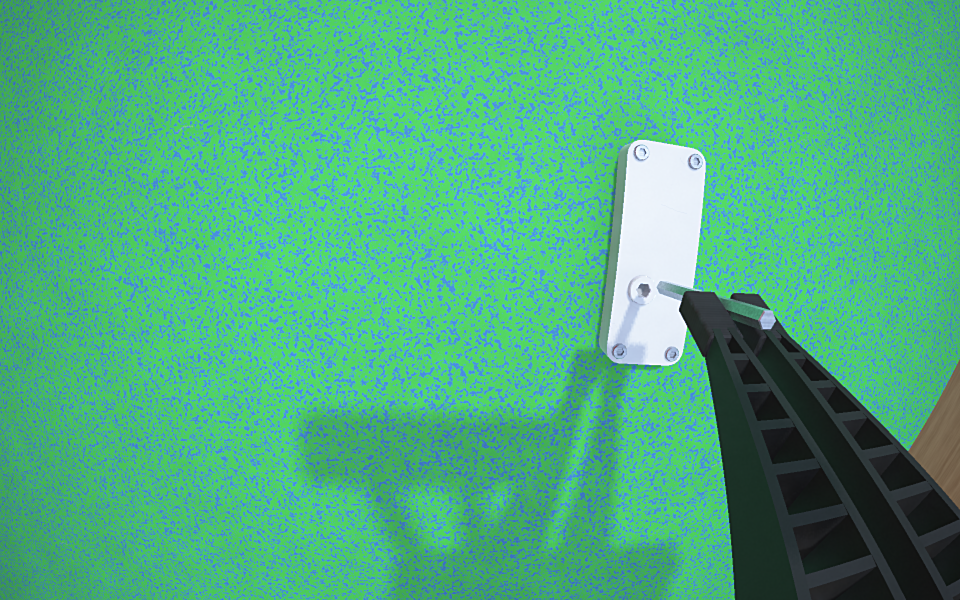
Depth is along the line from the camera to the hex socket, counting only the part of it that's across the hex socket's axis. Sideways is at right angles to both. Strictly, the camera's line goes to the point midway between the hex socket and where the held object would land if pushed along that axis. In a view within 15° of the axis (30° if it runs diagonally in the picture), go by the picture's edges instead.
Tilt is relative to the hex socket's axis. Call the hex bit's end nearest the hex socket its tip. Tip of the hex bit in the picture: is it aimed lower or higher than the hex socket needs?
lower
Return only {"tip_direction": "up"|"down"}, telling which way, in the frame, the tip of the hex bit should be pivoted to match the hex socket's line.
{"tip_direction": "up"}
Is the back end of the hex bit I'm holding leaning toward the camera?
Yes.
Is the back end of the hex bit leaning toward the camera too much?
Yes
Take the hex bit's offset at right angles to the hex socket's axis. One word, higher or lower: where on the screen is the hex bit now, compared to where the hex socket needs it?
higher
